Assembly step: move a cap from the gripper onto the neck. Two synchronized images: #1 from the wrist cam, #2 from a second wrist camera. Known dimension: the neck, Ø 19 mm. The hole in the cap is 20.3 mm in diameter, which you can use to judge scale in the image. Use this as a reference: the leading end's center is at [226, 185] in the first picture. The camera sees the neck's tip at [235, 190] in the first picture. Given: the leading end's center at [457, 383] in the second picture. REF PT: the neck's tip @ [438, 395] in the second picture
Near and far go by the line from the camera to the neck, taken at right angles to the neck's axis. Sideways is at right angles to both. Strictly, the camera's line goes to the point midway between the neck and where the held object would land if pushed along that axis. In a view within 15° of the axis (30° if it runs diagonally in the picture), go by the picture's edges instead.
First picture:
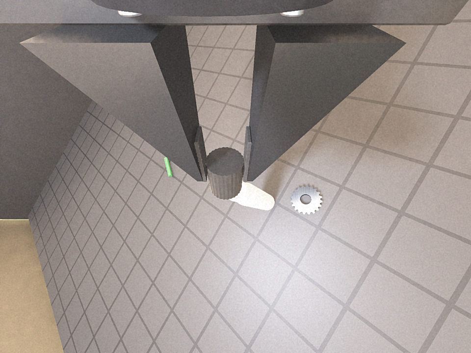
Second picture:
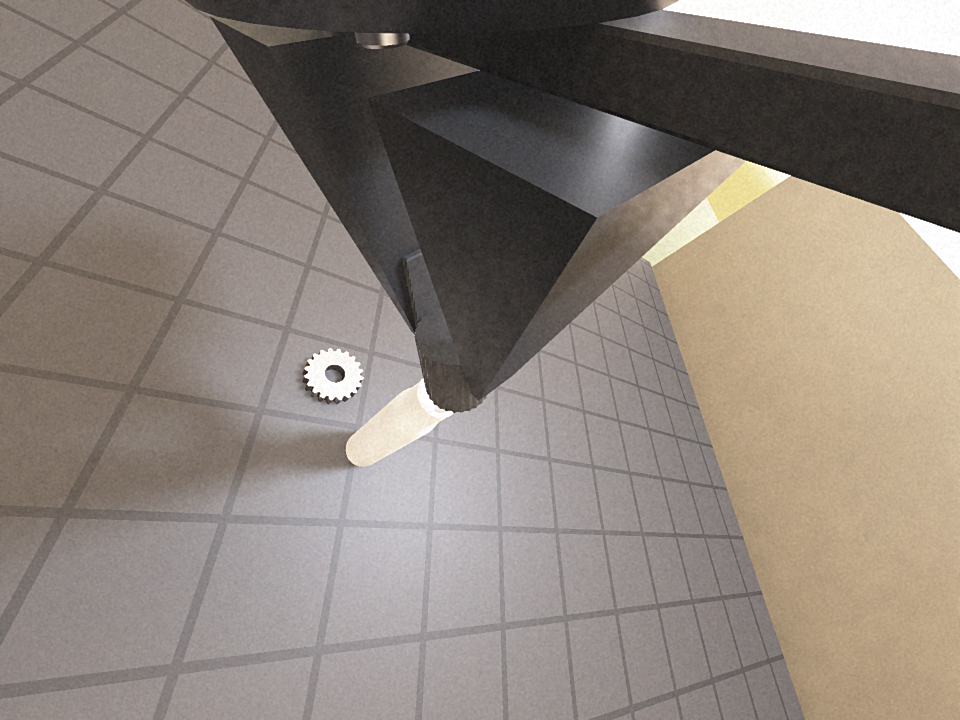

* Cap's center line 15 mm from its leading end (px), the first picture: [225, 173]
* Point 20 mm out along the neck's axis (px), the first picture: [224, 185]
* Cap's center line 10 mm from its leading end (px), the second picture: [457, 368]
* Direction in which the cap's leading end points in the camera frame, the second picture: [0.00, 0.60, 0.80]
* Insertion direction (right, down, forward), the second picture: [-0.53, 0.41, 0.74]
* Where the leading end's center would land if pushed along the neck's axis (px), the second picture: [437, 397]
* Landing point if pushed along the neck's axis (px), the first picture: [234, 189]
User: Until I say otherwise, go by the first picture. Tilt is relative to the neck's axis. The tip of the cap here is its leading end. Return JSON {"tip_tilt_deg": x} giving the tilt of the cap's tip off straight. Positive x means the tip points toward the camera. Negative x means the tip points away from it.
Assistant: {"tip_tilt_deg": -15}
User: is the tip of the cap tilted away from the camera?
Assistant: yes
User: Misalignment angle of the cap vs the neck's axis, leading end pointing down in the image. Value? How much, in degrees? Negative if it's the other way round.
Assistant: +30
